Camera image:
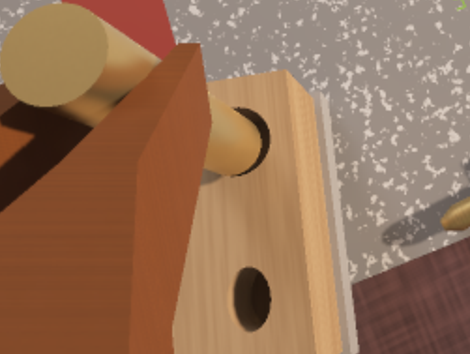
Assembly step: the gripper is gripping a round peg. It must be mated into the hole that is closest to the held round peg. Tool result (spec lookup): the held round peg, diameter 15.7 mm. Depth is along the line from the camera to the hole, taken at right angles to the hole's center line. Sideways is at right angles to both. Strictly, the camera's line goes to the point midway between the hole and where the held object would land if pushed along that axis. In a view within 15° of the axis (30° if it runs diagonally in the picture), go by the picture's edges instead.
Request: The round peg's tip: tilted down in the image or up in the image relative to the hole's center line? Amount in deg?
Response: 0 degrees
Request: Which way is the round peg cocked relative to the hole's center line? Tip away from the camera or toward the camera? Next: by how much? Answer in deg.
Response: 0 degrees
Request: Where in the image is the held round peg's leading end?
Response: (231, 145)
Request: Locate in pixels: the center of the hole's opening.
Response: (235, 141)
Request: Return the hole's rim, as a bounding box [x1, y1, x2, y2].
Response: [201, 107, 270, 176]
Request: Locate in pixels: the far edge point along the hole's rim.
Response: (206, 126)
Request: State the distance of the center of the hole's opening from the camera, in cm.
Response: 22.7 cm
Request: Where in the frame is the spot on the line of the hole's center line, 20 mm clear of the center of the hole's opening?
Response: (213, 129)
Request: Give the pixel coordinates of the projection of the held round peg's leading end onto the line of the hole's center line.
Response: (231, 139)
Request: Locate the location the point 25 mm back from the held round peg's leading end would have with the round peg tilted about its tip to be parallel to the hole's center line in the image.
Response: (201, 130)
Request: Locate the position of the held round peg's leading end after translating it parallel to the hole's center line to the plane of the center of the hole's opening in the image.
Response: (235, 147)
